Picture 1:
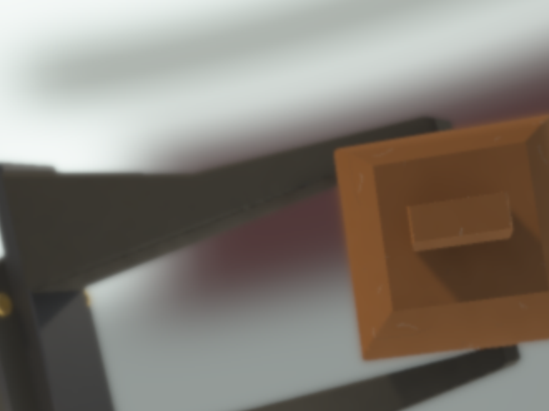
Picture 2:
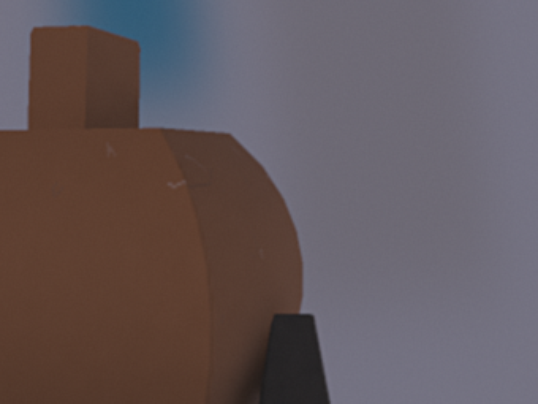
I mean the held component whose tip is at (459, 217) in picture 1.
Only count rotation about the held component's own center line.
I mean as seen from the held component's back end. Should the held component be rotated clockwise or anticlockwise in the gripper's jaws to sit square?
Clockwise
